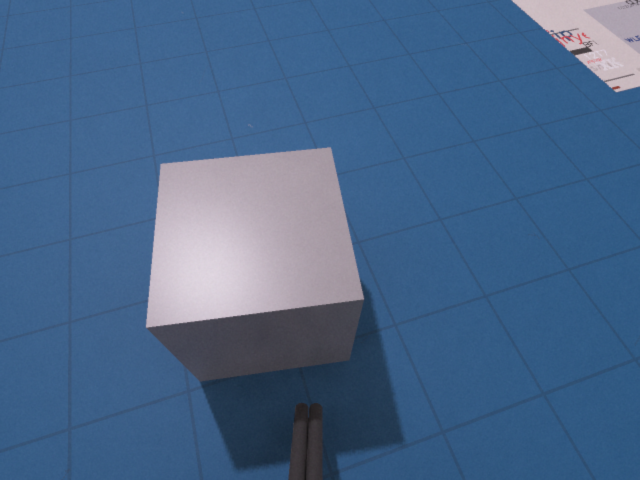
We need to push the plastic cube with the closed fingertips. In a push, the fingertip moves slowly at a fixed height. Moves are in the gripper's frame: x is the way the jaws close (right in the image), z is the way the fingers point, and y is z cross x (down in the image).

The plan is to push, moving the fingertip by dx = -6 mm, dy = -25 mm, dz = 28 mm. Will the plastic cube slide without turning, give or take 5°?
No

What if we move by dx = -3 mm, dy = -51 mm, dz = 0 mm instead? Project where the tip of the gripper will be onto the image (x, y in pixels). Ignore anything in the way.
(299, 285)

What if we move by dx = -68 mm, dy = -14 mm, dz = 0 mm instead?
(112, 383)

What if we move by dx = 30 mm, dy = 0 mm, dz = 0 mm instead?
(393, 421)
